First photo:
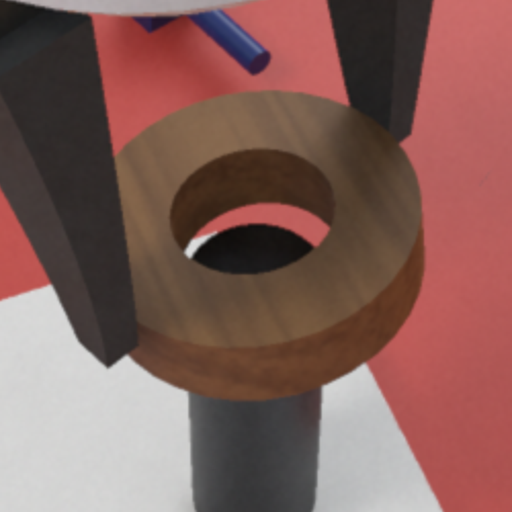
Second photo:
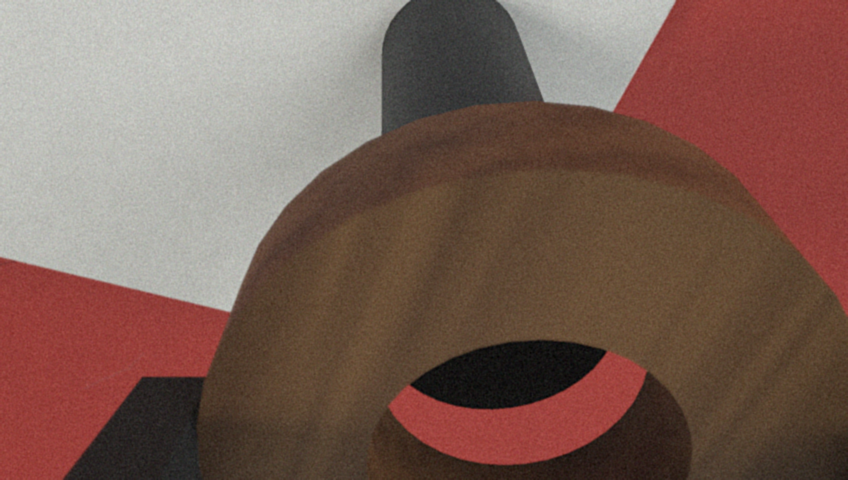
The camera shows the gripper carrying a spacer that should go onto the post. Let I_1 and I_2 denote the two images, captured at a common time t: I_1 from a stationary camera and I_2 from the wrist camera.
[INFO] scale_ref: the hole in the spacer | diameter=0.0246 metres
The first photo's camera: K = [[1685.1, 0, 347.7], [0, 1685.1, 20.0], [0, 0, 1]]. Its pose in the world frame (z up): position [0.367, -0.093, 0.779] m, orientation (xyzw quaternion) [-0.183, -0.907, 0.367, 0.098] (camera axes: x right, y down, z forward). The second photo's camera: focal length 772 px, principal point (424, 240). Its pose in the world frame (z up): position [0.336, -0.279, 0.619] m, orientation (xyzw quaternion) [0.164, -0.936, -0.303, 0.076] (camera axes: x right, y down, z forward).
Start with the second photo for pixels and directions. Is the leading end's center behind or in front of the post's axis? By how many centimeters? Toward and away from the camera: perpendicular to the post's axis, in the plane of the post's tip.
Behind, 0.06 cm

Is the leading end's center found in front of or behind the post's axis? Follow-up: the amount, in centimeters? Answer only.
Behind, 0.06 cm

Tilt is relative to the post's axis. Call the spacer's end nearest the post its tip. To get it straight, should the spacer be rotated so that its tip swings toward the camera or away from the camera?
Toward the camera

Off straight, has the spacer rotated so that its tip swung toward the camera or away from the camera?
Away from the camera

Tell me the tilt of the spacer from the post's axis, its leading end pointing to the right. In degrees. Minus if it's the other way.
+1

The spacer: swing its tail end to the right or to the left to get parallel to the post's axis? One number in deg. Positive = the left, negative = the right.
-1

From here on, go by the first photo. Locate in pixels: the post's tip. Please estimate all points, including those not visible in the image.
(256, 281)

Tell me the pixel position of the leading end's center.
(261, 264)

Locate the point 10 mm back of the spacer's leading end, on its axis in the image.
(254, 221)

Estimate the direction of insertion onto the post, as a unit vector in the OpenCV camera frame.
[-0.04, 0.70, 0.71]

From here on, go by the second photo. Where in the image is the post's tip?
(499, 329)

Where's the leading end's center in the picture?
(511, 365)

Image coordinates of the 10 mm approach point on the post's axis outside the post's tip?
(514, 410)

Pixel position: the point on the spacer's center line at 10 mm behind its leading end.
(524, 445)

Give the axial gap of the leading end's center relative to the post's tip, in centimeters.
0.43 cm

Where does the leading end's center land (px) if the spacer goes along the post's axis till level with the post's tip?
(505, 332)

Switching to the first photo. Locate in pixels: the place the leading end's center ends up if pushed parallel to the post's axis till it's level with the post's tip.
(261, 281)

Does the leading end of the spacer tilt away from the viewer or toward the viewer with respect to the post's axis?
Toward

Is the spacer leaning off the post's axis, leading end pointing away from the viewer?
No

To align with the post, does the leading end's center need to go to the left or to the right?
Left
